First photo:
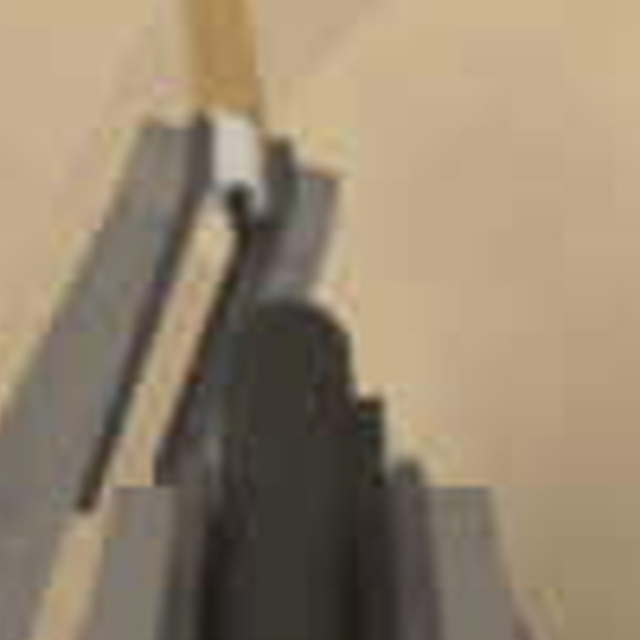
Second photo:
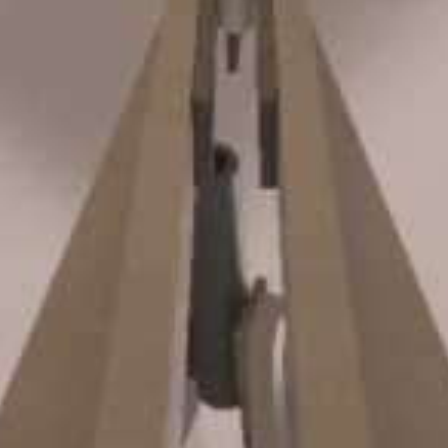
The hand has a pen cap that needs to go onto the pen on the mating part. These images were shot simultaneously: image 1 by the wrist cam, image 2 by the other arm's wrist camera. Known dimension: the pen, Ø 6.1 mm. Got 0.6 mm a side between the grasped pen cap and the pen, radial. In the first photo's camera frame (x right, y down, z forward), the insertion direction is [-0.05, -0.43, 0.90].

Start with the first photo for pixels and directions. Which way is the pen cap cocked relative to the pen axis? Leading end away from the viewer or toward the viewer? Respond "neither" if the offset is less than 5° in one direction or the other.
neither
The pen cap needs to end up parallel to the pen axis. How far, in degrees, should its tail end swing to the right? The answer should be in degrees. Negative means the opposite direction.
4
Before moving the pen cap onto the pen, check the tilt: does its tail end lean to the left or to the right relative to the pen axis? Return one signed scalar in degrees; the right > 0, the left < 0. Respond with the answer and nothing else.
-4
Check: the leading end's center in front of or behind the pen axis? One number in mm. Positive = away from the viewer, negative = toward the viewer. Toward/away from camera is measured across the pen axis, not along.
4.1
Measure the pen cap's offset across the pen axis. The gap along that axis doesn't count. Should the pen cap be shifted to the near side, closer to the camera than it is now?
Yes
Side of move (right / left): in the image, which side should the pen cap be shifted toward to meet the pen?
Left
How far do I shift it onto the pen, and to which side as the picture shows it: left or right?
2.6 mm to the left
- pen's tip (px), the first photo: (242, 235)
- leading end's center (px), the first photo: (288, 355)
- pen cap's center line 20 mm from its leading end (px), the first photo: (287, 459)
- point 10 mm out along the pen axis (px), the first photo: (248, 280)
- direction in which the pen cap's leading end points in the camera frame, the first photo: [0.02, -0.39, 0.92]
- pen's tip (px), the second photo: (233, 69)
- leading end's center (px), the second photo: (205, 162)
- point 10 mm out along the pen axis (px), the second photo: (231, 118)
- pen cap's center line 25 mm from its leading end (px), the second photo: (215, 268)
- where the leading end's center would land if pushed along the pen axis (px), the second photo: (207, 79)
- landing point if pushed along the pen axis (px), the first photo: (276, 272)
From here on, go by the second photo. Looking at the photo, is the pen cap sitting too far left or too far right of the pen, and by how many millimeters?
Too far left, 4.1 mm
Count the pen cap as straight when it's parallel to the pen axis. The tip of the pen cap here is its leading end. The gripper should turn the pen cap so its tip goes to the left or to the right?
So the tip goes to the right.
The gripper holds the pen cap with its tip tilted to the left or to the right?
The tip is tilted to the left.
